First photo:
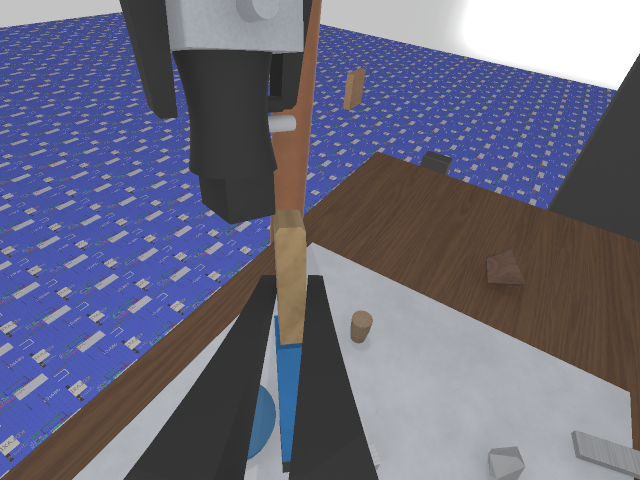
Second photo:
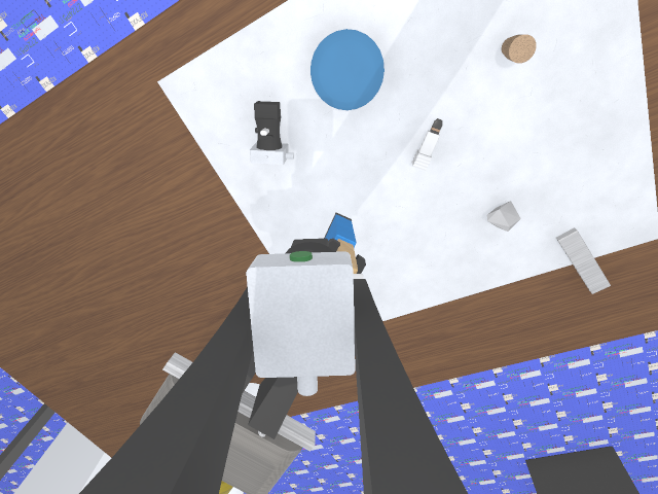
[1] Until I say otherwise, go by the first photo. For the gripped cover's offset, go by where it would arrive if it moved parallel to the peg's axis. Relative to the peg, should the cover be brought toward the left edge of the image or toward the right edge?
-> It should be brought toward the right edge.
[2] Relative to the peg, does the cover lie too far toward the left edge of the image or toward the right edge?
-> It lies too far toward the left edge.
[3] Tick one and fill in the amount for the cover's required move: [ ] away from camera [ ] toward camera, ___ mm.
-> Toward camera, 3.8 mm
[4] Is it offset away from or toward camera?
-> Away
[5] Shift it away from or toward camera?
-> Toward
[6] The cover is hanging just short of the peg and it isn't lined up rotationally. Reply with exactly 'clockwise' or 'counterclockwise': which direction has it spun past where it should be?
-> counterclockwise
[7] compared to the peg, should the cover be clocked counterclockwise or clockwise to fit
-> clockwise
